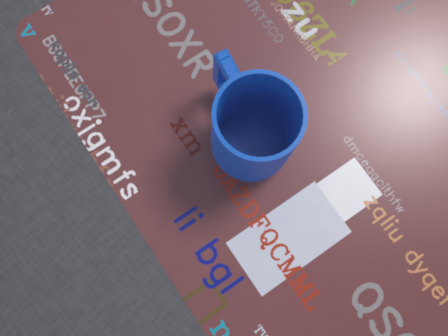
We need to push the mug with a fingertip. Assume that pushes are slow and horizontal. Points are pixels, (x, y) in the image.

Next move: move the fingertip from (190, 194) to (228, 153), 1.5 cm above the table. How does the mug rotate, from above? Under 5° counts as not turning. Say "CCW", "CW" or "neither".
neither
